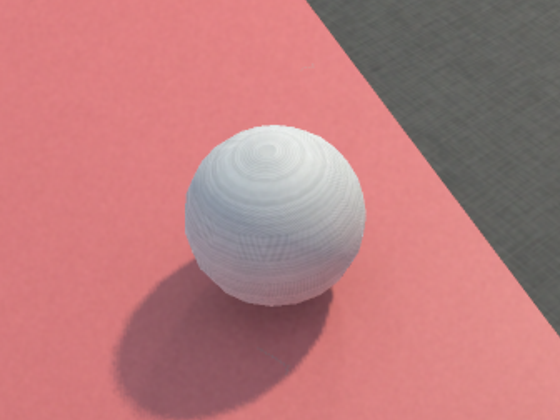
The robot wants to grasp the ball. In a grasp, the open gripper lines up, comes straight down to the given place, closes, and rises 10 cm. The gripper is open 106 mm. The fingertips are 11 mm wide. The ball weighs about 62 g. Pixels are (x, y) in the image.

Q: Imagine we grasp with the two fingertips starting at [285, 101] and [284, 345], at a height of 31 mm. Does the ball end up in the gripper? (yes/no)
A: yes
